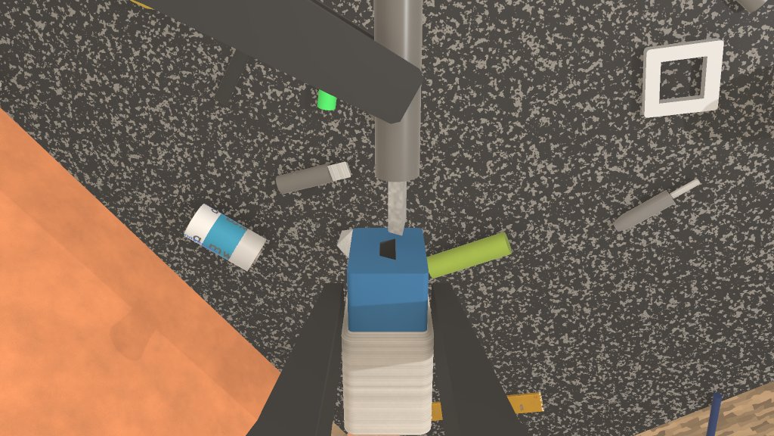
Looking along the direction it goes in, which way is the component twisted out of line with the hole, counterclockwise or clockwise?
It's twisted 6° clockwise out of line.
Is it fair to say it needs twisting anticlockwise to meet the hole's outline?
Yes
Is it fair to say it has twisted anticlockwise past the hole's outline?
No
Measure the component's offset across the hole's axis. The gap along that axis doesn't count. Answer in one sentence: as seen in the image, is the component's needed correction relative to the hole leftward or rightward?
Its needed correction is leftward.
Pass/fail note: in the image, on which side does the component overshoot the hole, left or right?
Right
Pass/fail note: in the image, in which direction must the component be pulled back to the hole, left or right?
Left
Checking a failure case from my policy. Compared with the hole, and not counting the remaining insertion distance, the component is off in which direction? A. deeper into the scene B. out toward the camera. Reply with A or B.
A
